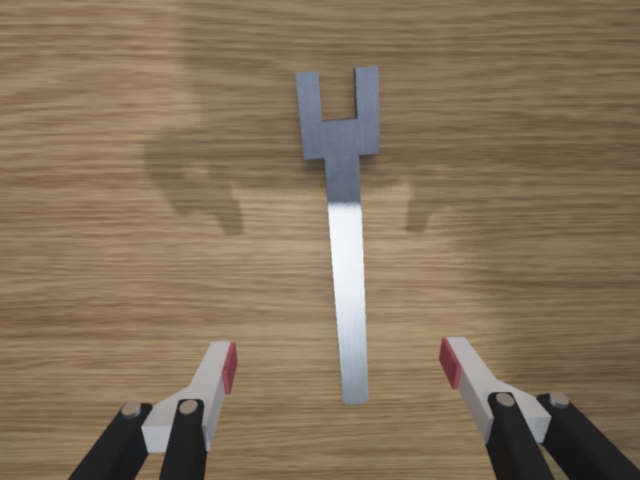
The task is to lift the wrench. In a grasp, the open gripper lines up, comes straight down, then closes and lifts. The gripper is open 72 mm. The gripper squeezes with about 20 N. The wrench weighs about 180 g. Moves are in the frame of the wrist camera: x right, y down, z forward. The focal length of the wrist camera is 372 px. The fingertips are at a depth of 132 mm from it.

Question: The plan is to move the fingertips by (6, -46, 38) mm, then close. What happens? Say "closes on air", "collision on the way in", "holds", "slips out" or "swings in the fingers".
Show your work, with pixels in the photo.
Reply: Open fingertips: (267, 226) and (425, 224)
Their height above the table: 5 mm
Way in: clear.
The fingers overlap it by 3 mm from their tips.
Width at the pads: 14 mm
Once gripped, the pads press on it head-on.
Weight: about 180 g
Center of mass: (346, 250), 13 mm horizontally from the middle of where it's gripped
The pads can hold that.
Answer: holds

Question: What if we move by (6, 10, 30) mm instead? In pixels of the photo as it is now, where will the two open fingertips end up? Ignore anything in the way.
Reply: (265, 353) and (430, 350)

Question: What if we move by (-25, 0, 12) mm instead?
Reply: (178, 342) and (365, 339)

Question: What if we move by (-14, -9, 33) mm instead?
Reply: (220, 309) and (384, 307)
